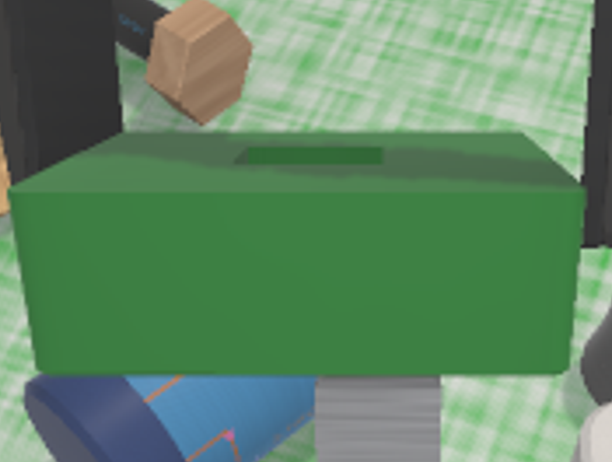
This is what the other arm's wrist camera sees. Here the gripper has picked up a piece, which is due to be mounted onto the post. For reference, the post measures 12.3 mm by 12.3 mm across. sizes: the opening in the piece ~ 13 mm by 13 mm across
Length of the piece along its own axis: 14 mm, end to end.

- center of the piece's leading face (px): (315, 308)
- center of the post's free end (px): (378, 364)
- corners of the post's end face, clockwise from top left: (329, 351), (430, 352), (433, 378), (322, 378)
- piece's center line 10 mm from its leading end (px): (312, 199)
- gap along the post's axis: 6.0 mm
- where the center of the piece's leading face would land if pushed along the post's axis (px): (317, 369)
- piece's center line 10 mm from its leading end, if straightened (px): (312, 198)

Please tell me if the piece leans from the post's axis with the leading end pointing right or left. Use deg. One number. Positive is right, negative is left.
0

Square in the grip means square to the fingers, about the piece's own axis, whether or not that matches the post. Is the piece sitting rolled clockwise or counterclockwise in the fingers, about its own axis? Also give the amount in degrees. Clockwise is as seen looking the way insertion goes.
counterclockwise, 29°

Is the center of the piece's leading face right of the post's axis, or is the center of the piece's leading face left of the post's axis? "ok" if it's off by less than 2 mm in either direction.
left

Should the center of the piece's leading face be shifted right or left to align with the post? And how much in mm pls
right, 6.2 mm

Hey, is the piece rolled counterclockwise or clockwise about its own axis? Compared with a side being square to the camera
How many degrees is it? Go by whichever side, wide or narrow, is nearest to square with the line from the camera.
clockwise, 3°

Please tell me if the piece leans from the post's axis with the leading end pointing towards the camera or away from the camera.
away

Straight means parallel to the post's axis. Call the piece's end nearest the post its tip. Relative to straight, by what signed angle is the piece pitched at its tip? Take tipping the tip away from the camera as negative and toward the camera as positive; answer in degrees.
-3°

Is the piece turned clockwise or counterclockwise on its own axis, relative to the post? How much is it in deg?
counterclockwise, 1°
